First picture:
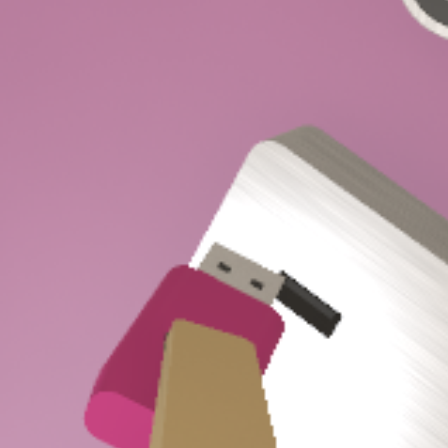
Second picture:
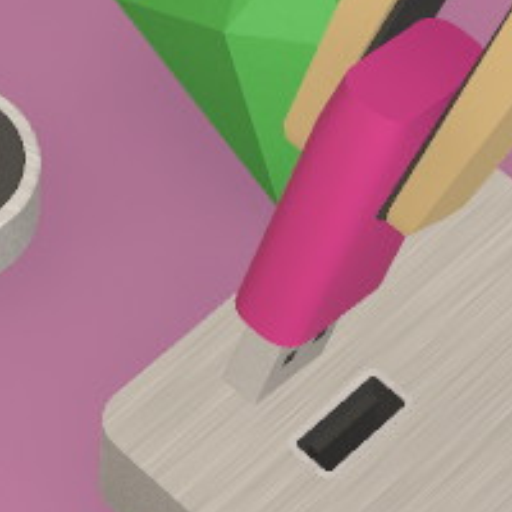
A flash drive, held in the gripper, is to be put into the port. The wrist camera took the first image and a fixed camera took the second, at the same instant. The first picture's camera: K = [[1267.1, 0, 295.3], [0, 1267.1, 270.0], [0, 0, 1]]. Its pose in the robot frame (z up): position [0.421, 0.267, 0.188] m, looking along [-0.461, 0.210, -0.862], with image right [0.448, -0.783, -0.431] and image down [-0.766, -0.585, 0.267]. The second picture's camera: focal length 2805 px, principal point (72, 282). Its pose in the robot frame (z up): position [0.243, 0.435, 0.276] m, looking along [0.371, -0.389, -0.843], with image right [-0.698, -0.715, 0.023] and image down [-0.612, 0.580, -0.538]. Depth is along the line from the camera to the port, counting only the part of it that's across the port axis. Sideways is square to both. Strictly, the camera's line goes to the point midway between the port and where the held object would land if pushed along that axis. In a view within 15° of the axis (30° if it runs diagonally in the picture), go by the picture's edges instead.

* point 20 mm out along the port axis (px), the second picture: (371, 326)
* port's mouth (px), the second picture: (351, 423)
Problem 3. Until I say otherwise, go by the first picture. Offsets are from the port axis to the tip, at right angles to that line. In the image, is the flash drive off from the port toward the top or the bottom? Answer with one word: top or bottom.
top
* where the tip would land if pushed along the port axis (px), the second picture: (261, 431)
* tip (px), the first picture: (245, 270)
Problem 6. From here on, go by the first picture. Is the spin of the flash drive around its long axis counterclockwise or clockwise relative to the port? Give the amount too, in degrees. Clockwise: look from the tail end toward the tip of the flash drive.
2° counterclockwise
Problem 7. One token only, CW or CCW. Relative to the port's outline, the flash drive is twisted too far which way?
CCW
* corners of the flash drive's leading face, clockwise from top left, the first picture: (214, 240), (286, 276), (274, 299), (203, 263)
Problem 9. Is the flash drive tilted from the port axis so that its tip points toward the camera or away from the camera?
away
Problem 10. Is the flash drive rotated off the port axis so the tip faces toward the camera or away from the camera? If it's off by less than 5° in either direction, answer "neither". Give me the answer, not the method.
neither
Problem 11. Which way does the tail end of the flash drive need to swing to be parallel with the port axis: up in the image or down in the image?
up
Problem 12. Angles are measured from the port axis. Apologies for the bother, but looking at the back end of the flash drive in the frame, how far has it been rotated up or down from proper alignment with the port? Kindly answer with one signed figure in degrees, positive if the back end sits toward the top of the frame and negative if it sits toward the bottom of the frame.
-15°
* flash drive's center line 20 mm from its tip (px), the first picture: (206, 336)
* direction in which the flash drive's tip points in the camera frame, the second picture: [-0.25, 0.64, 0.72]
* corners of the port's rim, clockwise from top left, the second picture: (294, 443), (372, 374), (407, 403), (328, 473)
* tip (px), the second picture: (272, 366)
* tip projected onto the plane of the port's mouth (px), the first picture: (284, 247)
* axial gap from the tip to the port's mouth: 13.5 mm
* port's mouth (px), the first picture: (305, 304)
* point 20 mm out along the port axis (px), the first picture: (247, 344)
